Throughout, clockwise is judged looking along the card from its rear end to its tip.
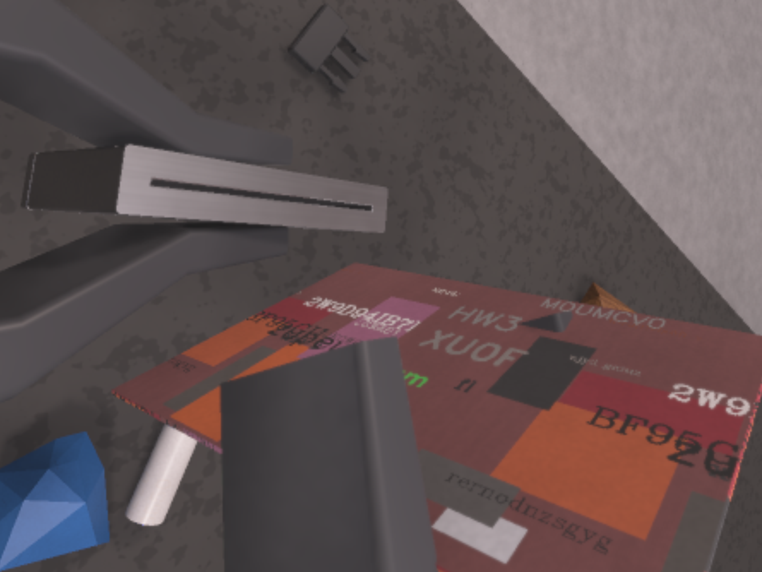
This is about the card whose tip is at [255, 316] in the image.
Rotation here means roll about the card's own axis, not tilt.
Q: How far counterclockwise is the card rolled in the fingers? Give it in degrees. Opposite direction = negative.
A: +22
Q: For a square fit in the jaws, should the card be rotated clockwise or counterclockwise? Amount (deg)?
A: Clockwise, 22°
